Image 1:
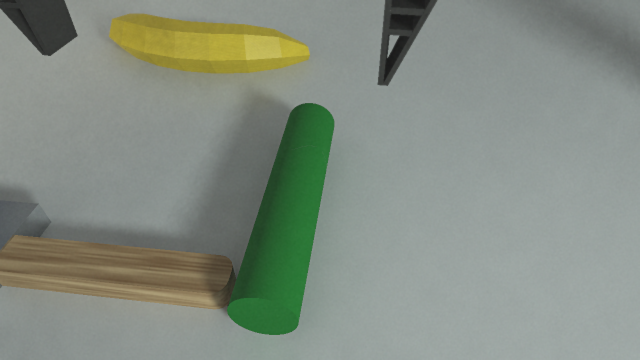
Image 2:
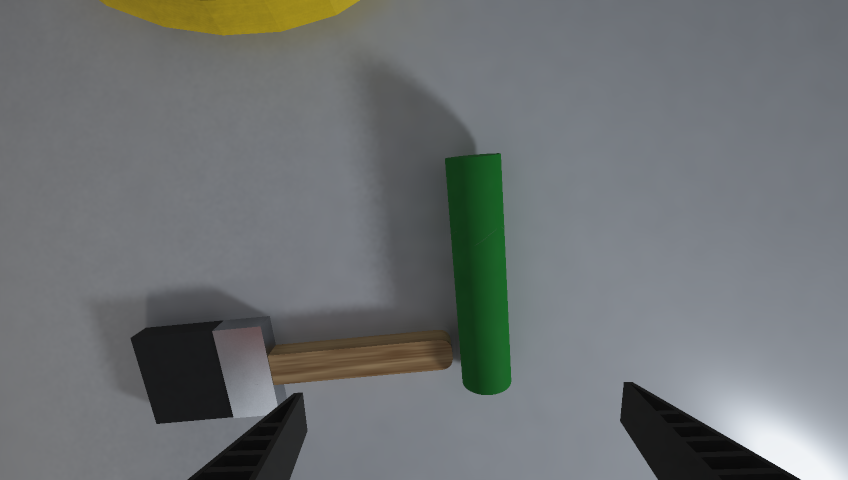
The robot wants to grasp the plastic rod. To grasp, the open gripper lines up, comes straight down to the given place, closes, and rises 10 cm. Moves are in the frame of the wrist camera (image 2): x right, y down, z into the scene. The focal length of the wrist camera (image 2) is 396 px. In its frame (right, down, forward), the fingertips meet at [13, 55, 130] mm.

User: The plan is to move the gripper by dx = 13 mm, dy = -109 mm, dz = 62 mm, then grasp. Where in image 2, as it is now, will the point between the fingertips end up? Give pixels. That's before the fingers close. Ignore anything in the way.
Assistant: [477, 129]

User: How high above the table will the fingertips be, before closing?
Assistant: 6 mm

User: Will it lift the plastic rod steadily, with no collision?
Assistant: No

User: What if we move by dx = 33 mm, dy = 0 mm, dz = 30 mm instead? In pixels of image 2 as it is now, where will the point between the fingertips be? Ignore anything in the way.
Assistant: [538, 375]

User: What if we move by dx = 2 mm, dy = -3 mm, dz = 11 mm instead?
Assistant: [464, 384]

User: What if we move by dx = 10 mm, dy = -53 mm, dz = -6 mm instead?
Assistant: [498, 247]

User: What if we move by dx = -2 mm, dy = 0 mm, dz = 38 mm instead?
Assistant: [448, 369]

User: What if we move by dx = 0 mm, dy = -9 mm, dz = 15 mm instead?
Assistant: [459, 364]

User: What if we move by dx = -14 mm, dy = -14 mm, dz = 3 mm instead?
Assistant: [420, 359]

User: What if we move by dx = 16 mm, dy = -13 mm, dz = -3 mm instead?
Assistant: [514, 371]

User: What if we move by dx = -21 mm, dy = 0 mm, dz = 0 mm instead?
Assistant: [398, 406]
